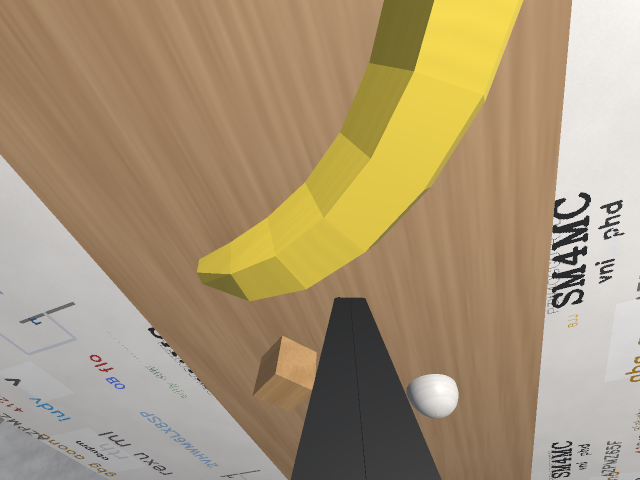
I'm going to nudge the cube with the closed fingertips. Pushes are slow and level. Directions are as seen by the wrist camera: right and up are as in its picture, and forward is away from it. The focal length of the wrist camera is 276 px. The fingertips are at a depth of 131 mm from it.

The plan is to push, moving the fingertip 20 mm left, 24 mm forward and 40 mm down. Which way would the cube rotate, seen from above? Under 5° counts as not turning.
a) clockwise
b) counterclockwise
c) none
a

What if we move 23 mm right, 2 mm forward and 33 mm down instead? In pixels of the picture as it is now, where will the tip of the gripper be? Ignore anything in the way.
(395, 373)

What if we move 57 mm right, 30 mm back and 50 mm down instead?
(512, 460)
